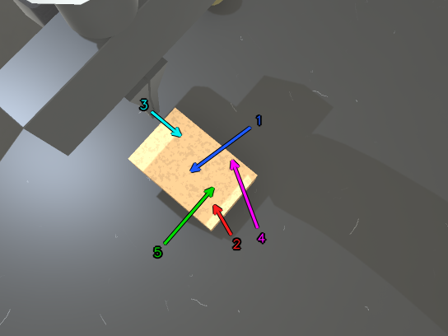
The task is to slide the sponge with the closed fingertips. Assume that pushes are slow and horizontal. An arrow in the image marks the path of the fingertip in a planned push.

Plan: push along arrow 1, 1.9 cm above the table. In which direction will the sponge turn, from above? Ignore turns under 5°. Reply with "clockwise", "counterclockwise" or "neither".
neither

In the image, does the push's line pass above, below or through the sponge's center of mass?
Through it

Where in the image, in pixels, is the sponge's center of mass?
(193, 170)

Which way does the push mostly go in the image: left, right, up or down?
left

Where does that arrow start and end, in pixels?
From (249, 127) to (191, 170)
